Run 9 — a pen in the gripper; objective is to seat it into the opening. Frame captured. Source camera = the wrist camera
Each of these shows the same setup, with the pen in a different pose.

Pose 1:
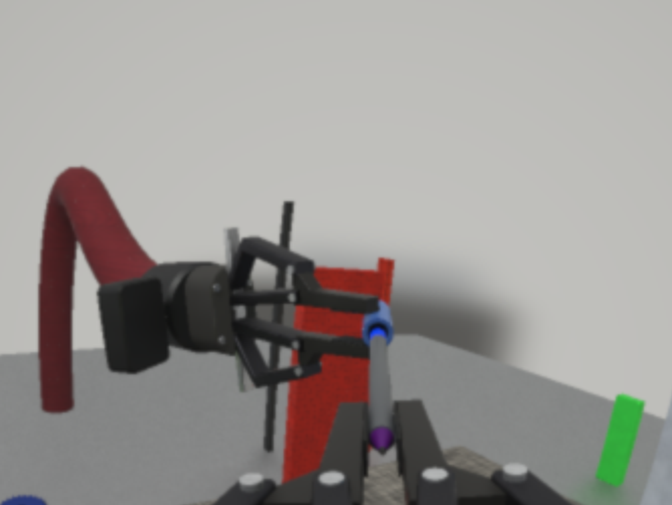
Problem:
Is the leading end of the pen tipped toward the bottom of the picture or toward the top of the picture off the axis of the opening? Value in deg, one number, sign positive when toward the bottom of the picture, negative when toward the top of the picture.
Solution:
0

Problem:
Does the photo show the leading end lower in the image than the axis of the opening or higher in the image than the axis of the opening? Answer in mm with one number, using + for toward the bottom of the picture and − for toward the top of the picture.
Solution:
0

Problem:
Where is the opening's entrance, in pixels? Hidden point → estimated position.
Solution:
(377, 333)

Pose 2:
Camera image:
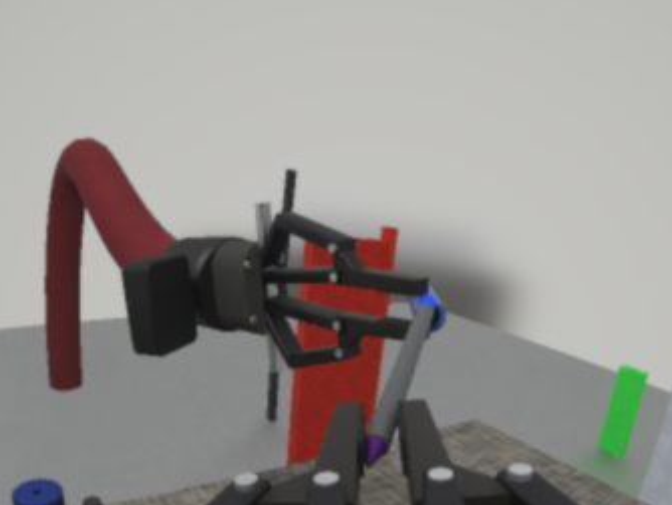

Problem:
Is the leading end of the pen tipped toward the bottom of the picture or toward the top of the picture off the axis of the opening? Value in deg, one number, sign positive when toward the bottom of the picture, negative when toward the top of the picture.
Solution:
-6

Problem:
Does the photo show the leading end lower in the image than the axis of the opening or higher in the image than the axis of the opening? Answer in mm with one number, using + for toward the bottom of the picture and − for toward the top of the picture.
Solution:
-7

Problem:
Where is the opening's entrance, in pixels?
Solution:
(429, 317)

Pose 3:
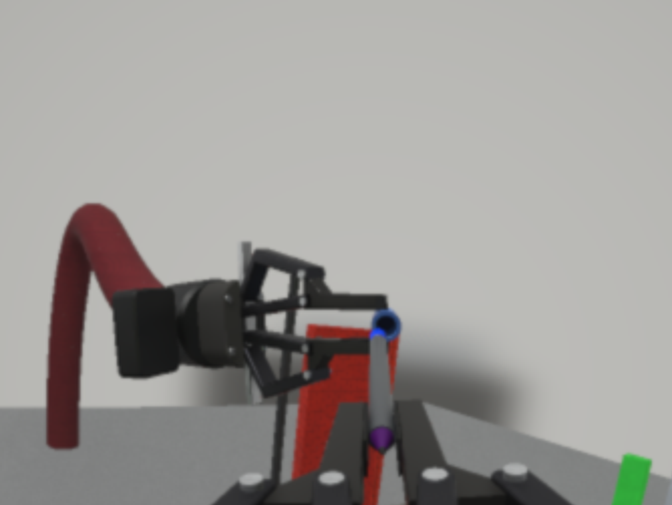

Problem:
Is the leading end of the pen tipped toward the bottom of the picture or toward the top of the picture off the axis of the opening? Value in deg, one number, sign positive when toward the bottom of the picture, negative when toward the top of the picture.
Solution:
-8

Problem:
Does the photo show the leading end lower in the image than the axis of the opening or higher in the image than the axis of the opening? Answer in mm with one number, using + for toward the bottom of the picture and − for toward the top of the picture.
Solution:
4

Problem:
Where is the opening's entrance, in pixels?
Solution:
(386, 326)

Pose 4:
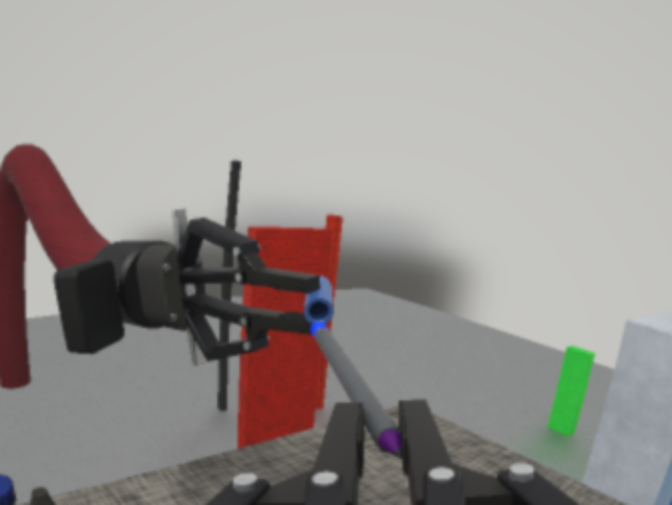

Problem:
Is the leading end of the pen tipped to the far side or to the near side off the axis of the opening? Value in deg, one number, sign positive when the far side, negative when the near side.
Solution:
3

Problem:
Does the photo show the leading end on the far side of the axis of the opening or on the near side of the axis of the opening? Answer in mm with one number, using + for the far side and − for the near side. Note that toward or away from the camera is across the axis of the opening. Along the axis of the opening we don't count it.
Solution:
0

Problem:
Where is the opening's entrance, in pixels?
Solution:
(318, 311)
